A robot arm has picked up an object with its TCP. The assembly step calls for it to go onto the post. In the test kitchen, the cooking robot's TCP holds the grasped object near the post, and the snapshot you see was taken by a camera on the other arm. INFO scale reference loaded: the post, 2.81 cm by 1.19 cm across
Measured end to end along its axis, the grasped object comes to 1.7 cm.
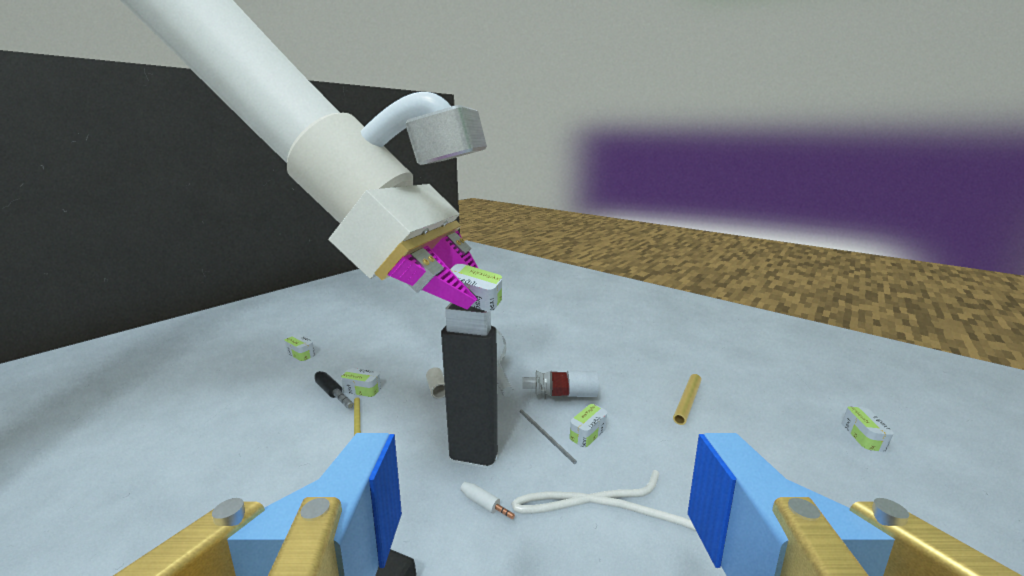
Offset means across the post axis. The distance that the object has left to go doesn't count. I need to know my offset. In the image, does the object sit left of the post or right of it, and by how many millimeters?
Right of it, 4.4 mm

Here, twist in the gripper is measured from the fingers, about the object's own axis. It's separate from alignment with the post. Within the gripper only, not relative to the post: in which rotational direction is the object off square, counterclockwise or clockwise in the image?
Clockwise

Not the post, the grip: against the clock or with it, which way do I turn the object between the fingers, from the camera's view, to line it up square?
against

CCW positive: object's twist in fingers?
-14°

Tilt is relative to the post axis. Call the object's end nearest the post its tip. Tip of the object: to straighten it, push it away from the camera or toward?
Toward

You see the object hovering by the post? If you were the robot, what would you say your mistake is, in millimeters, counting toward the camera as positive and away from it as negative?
+4.3 mm

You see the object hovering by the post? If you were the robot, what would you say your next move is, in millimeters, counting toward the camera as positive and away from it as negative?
-4.3 mm

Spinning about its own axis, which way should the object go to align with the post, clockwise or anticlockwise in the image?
It should go anticlockwise.

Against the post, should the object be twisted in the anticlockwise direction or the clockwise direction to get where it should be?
anticlockwise
